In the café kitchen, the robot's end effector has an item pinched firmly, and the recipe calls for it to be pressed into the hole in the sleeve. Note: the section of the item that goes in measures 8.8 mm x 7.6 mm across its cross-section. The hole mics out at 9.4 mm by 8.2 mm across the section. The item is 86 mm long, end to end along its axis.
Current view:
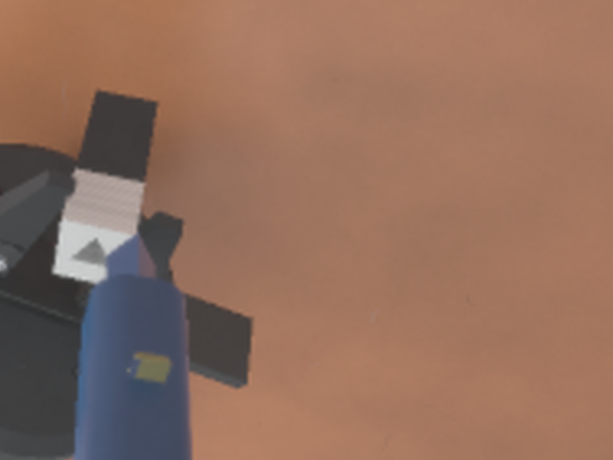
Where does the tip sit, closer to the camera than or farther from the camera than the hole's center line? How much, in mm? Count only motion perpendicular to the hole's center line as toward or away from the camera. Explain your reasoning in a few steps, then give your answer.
Tip at (133, 248), hole at (93, 255)
Gap along the axis ≈ 14.2 mm
Pushed straight in, it lands at (142, 195)
Its miss has a component of 68.9 px closer to the camera
Scale that way ≈ 3.5 px/mm
Offset = 68.9 / 3.5 = 19.7 mm
Final answer: closer, 19.7 mm
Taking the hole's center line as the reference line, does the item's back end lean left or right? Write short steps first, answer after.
Tip at (133, 248)
30 mm back along its center line: (131, 396)
If it were straight, that would be at (109, 388)
The difference has a component of 23.6 px right
At about 6.58 px/mm, that's 23.6 / 6.58 = 3.6 mm
Its back end leans asin(3.6 / 30) = 7° that way, so its tip points left
Final answer: right
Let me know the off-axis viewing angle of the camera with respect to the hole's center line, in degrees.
48 degrees
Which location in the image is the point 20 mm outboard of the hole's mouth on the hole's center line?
(76, 331)
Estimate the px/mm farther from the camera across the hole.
3.3
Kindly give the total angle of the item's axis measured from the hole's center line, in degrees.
7 degrees
